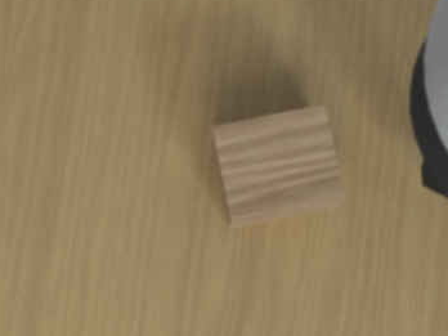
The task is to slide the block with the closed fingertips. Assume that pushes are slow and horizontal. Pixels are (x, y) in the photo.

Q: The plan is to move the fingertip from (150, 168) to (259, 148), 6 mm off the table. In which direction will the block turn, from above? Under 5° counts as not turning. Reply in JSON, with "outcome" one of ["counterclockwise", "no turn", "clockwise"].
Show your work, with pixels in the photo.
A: In the photo, it goes mostly right.
The center of mass is at (275, 168).
The push's line passes above the center of mass.
Pushing right, above the center of mass, turns it clockwise.
Answer: {"outcome": "clockwise"}
